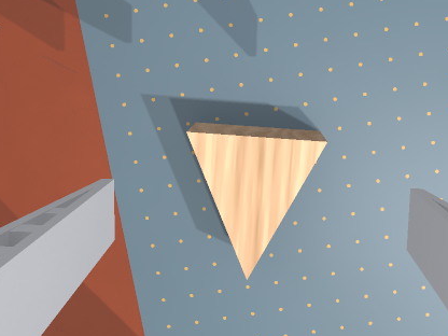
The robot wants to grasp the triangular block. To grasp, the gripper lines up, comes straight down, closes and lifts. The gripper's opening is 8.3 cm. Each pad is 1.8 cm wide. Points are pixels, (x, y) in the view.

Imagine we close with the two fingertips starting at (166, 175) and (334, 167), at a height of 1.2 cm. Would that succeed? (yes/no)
yes
